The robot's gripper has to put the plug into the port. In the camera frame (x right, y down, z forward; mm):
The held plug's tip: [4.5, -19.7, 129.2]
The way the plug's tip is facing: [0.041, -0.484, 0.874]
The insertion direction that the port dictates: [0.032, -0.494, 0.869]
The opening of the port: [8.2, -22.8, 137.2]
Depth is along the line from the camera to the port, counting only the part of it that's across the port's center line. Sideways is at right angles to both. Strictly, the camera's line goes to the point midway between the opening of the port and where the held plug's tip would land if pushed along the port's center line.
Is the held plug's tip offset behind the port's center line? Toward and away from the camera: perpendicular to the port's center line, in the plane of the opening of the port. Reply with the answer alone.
No

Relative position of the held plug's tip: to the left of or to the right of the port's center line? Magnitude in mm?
Left, 3.4 mm

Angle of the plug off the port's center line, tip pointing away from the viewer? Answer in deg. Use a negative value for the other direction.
1
